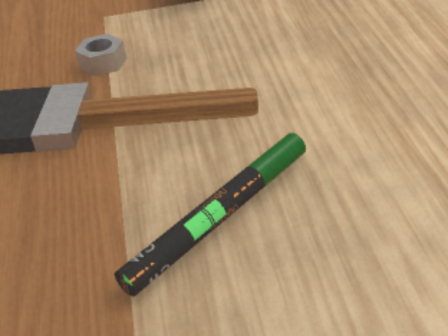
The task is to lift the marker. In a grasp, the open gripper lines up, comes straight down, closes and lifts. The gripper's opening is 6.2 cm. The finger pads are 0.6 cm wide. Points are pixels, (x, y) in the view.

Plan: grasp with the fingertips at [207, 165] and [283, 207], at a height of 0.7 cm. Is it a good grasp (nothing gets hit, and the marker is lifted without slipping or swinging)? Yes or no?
Yes
